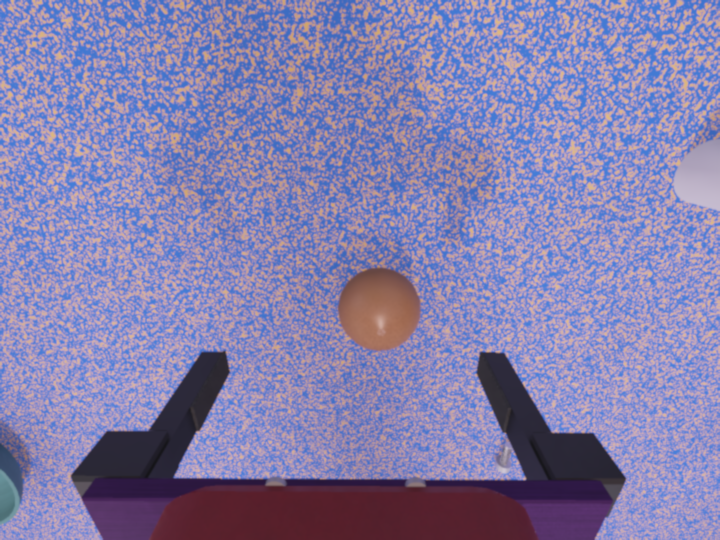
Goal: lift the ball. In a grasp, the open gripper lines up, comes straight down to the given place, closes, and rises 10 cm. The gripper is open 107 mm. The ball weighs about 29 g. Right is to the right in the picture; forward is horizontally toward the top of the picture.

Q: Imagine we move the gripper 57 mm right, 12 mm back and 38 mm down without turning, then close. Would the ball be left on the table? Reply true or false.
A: true

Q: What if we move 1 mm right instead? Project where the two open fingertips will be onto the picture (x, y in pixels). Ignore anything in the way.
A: [231, 361] and [481, 362]

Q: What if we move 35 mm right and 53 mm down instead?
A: [322, 300] and [510, 301]

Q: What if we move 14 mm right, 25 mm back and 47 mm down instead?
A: [287, 343] and [470, 343]
